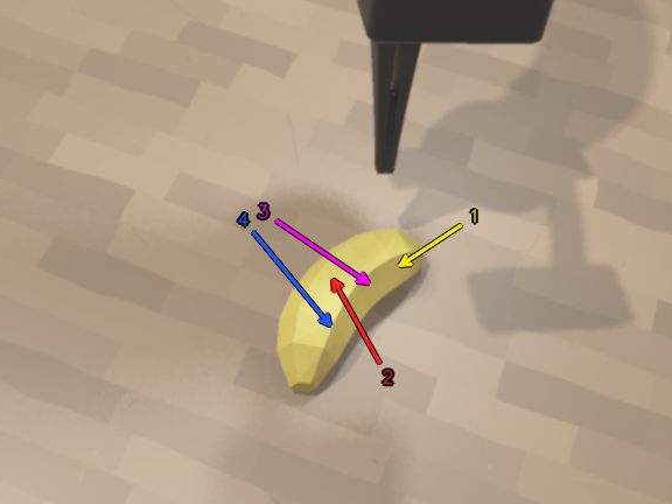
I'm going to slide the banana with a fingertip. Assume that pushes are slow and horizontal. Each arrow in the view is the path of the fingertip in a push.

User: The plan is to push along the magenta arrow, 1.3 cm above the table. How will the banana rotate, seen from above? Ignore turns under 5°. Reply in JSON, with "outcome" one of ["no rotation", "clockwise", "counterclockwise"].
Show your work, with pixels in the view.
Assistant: The push goes from (276, 221) to (367, 282).
In the view, it goes mostly right.
The center of mass is at (344, 293).
The push's line passes above the center of mass.
Pushing right, above the center of mass, turns it clockwise.
Answer: {"outcome": "clockwise"}
